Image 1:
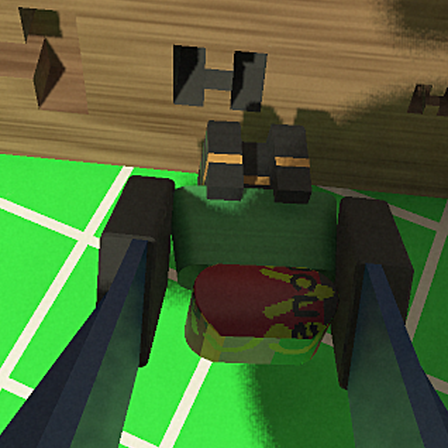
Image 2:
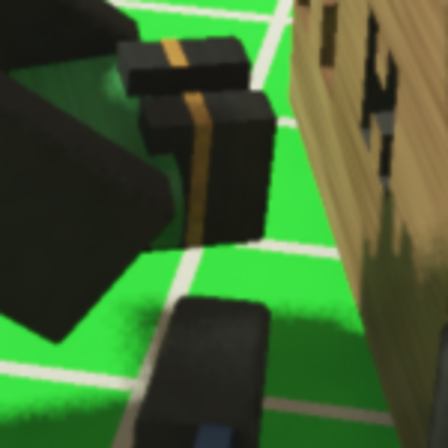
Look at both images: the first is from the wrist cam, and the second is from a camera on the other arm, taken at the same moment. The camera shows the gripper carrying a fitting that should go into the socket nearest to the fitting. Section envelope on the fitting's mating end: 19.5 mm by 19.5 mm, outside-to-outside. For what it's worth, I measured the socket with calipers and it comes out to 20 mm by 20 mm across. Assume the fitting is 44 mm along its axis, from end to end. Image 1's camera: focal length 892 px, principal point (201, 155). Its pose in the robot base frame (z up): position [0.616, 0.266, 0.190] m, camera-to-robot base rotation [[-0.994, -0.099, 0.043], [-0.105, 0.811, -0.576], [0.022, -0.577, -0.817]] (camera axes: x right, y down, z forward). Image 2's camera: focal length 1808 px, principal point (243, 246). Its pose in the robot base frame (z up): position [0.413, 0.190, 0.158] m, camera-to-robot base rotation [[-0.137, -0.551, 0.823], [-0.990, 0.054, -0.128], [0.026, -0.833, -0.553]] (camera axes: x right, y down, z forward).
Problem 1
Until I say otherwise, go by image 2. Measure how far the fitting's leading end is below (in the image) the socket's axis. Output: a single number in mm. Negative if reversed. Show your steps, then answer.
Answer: Tip at (253, 137), socket at (378, 101)
Gap along the axis ≈ 18.3 mm
Pushed straight in, it lands at (390, 131)
Its miss has a component of 30.3 px down in the image
Scale that way ≈ 7.51 px/mm
Offset = 30.3 / 7.51 = 4.0 mm
Answer: 4.0

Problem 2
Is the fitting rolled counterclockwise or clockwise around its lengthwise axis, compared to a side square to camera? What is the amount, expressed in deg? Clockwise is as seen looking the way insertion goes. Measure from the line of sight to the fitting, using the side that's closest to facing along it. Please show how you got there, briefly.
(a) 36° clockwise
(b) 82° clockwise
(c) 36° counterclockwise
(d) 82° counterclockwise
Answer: Across its tip, its midline runs from (247, 194) to (259, 77)
Square to the camera, that would run from (258, 208) to (247, 66)
So it's rolled about 36° clockwise
Answer: a

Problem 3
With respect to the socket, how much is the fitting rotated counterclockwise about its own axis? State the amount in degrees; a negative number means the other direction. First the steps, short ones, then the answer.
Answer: Across its tip, its midline runs from (247, 194) to (259, 77)
Matched to the socket, that would run from (248, 198) to (257, 74)
So it's rolled about 5° clockwise
Answer: -5

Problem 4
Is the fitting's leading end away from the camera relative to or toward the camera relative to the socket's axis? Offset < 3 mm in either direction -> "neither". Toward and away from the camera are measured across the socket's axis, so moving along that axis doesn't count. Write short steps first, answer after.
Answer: Image 2: tip at (253, 137), socket at (378, 101)
Image 1: tip at (248, 151), socket at (218, 79)
Let g be the gap along the axis, d the offset away from image 2's camera, and s the offset downward in image 2
s ≈ 4.0 mm
In image 2 it looks 16.4 mm out along the axis: 0.98 g + 0.21 d = 16.4
In image 1 it looks 8.1 mm across the axis (right is positive): -0.84 d + 0.54 s = 8.1
Solving: g = 18.2 mm, d = -7.1 mm
Answer: Toward

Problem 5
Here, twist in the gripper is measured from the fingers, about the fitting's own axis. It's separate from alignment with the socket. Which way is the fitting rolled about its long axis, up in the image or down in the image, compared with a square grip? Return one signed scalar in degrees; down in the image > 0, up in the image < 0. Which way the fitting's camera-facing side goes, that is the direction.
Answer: 5

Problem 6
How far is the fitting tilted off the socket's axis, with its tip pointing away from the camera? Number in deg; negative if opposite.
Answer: 7

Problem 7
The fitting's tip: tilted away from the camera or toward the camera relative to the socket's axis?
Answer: Away
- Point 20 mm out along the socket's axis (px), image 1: (209, 154)
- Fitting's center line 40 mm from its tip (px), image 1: (259, 328)
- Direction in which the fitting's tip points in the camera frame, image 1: [-0.02, -0.80, 0.60]
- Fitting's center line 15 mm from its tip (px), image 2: (140, 146)
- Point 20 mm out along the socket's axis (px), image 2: (232, 108)
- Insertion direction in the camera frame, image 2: [0.99, -0.05, 0.13]
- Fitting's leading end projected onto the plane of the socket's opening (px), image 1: (255, 83)

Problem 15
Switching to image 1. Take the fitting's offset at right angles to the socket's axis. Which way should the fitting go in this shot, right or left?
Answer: It should go left.
